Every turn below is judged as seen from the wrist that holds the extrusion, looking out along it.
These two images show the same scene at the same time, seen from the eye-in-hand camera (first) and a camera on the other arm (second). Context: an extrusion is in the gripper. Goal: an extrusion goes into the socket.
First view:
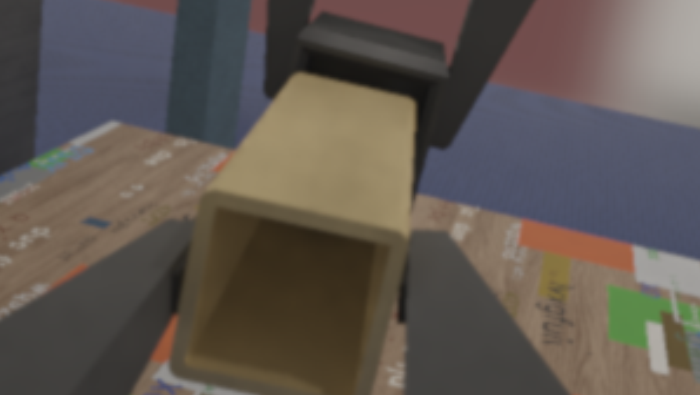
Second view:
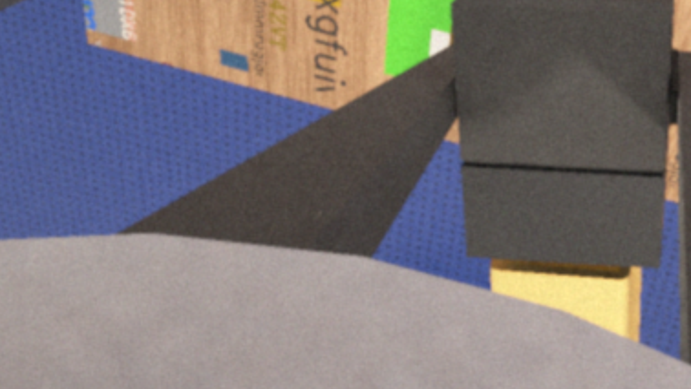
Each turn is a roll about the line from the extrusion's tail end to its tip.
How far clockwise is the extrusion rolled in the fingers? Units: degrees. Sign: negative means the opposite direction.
+11

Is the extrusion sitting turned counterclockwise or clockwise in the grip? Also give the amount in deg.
11 deg clockwise

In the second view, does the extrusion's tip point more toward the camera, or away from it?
Toward
